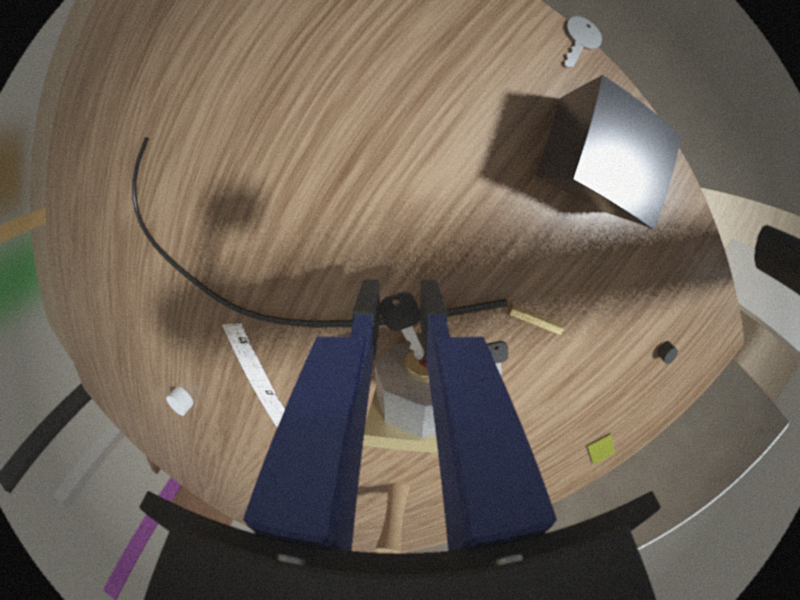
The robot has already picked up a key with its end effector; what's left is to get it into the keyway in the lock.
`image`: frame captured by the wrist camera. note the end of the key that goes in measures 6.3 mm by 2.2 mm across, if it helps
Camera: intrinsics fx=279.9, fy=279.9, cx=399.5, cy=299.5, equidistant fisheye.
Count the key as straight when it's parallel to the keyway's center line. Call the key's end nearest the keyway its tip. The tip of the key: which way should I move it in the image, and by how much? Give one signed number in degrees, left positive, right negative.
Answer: 22°
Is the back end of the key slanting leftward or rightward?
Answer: It slants leftward.
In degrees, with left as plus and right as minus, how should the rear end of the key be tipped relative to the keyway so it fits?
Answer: -22°
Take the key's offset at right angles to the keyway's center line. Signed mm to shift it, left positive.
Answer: -5 mm
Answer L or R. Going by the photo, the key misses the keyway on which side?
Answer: L
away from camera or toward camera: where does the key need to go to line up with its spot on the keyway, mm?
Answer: away from camera, 7 mm
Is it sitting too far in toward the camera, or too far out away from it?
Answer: Too far in toward the camera
